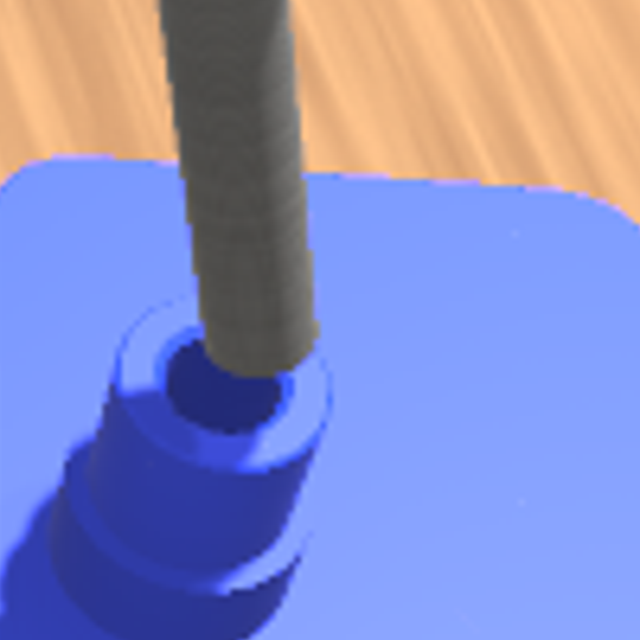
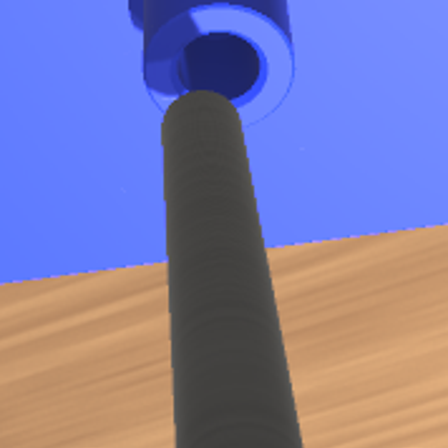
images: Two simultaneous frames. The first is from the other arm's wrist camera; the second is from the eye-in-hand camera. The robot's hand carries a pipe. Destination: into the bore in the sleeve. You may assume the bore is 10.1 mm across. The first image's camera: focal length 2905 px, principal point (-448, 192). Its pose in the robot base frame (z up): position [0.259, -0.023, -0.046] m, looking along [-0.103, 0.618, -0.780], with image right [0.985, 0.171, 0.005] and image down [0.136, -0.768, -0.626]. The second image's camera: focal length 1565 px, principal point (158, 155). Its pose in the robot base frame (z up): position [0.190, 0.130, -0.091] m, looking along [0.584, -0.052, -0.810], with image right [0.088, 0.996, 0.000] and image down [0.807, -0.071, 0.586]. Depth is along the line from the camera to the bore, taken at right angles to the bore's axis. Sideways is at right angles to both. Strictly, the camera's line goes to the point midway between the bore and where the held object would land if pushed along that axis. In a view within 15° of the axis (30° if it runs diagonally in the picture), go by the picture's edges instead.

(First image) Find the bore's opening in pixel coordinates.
(224, 379)
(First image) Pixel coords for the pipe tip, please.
(260, 333)
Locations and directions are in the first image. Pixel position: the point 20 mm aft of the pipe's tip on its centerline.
(242, 170)
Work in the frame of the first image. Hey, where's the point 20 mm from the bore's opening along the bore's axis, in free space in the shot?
(270, 235)
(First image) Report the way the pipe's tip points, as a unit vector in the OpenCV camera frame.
[0.24, 0.67, 0.70]
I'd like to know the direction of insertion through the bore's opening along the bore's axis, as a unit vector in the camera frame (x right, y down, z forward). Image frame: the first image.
[0.00, 0.63, 0.78]
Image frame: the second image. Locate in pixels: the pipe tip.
(201, 128)
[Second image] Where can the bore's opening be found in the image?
(218, 71)
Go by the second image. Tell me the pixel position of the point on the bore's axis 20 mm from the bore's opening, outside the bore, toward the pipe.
(224, 169)
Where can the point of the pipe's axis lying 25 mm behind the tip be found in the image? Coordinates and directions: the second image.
(211, 212)
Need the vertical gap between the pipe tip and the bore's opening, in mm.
10
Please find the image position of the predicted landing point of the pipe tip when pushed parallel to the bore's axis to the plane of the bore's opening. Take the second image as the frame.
(199, 80)
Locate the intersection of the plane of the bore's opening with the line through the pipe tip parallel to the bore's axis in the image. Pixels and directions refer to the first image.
(237, 403)
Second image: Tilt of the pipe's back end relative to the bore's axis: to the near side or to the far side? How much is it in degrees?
14.9° to the near side
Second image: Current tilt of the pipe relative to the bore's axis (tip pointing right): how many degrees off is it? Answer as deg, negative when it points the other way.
-1.7
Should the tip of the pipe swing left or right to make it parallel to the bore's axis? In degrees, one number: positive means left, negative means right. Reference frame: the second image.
-1.7
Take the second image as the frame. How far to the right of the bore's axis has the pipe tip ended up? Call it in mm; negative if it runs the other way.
-2
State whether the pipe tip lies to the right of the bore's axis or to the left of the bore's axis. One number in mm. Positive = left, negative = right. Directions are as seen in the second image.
+2
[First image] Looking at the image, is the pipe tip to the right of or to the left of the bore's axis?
right
